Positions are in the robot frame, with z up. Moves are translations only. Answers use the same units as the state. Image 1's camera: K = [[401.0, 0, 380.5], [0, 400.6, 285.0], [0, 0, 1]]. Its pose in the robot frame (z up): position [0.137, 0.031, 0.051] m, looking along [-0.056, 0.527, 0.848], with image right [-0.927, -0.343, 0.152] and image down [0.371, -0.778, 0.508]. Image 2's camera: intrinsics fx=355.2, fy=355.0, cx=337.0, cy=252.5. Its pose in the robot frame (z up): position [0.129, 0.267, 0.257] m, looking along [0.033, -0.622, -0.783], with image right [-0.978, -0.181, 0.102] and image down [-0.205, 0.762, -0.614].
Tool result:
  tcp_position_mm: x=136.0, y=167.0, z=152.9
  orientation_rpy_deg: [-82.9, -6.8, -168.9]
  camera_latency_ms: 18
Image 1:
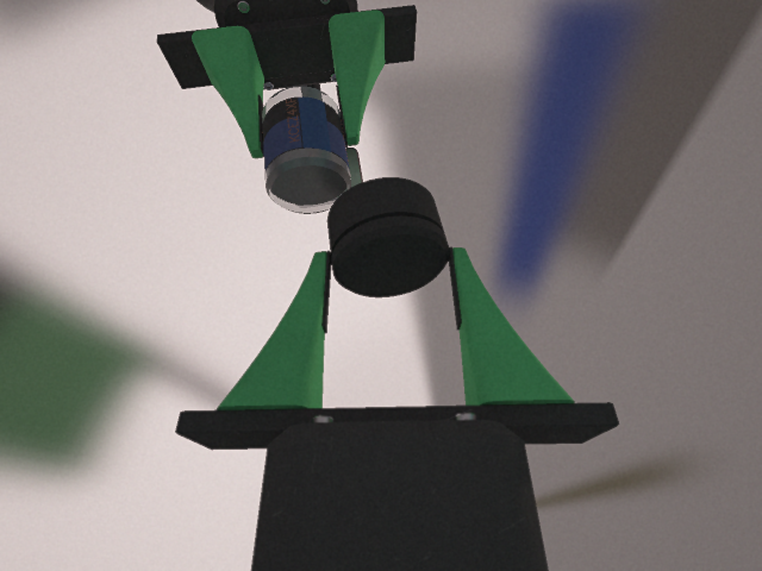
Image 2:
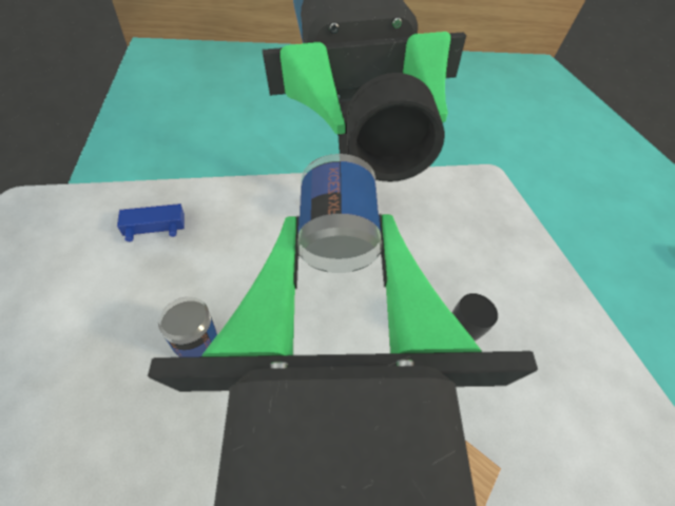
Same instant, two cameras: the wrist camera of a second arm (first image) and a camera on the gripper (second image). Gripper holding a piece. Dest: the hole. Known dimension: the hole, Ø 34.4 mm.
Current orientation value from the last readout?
[-82.9, -6.8, -168.9]

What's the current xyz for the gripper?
x=136.0, y=167.0, z=152.9
